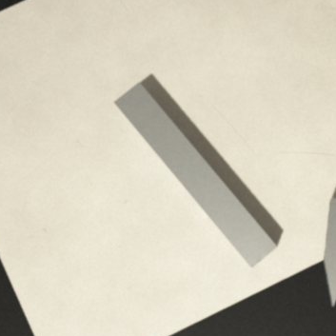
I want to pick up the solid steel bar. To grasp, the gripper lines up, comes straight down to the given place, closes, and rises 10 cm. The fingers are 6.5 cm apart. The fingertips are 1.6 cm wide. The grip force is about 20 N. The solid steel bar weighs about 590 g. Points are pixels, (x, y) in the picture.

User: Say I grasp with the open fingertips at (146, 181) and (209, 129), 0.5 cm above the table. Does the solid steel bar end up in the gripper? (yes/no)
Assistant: yes
